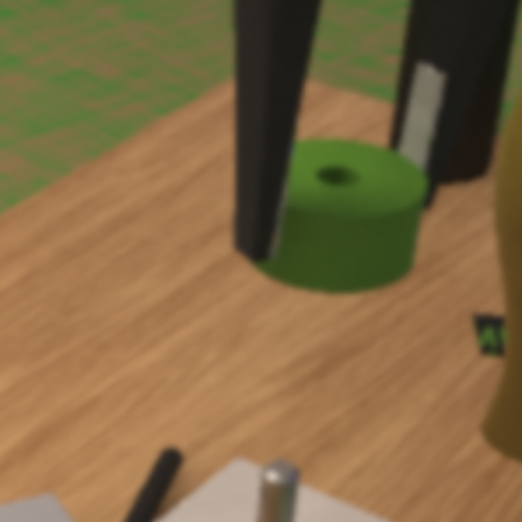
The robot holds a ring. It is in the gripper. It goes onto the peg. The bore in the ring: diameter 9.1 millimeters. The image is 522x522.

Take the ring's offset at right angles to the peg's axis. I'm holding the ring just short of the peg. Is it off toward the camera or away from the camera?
It's off away from the camera.
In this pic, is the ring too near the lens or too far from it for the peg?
Too far
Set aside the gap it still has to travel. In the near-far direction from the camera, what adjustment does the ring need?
Move it nearer the camera.
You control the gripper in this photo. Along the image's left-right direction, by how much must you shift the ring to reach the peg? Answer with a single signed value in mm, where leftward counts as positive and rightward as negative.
+4.1 mm
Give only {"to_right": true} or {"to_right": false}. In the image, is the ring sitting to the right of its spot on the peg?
{"to_right": true}
